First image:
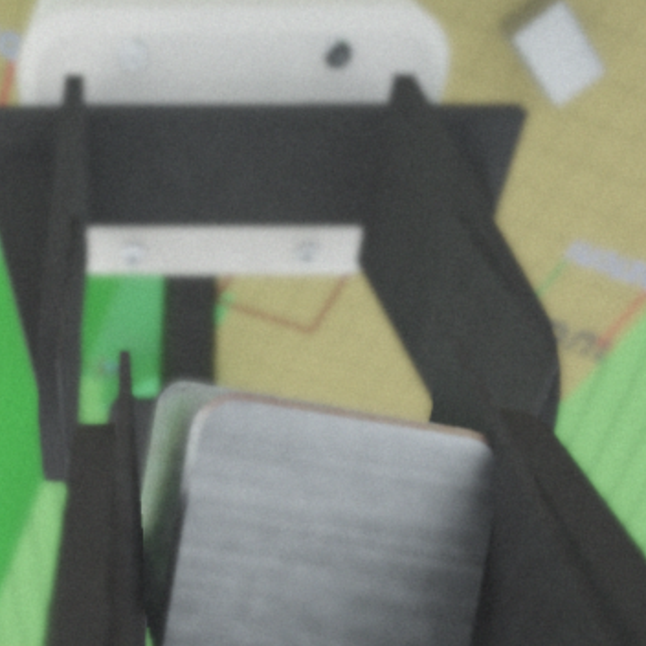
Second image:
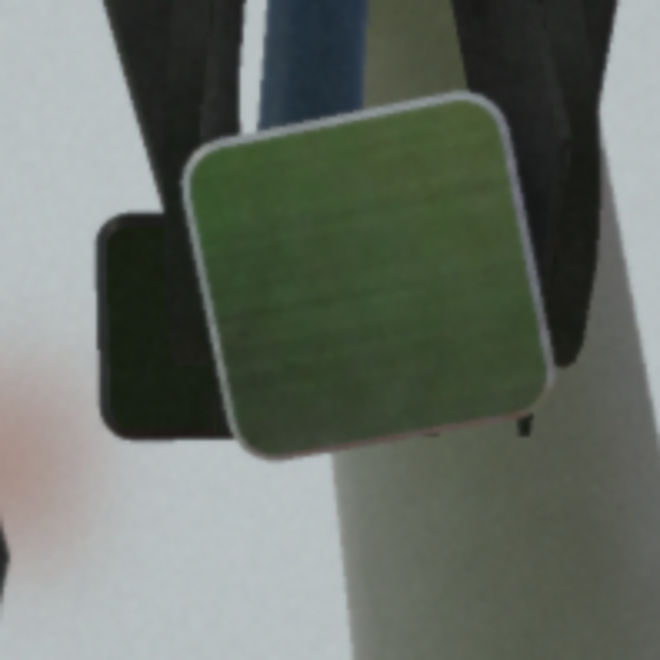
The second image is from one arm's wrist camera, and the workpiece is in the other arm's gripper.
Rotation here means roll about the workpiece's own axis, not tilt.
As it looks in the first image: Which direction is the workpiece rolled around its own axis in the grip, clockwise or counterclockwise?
Clockwise
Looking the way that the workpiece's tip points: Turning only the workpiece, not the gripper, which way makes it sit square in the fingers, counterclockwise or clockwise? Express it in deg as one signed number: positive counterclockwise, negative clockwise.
12
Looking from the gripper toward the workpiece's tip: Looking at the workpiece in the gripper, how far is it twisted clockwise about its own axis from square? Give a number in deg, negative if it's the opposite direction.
12
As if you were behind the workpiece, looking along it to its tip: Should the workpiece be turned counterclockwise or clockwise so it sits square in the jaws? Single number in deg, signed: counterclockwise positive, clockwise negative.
12
